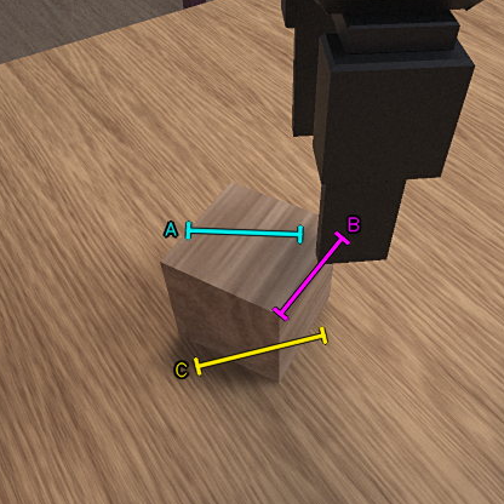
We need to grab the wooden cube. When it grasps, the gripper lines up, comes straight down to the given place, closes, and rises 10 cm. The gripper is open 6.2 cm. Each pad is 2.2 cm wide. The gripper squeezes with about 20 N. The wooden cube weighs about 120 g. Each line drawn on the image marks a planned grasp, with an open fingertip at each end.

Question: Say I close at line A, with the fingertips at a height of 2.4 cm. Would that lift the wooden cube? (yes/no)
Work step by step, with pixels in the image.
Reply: Open fingertips: (188, 230) and (300, 234)
Way in: clear.
The fingers overlap it by 3.6 cm from their tips.
They meet a corner or a slope.
That's too steep for friction to hold.
Answer: no
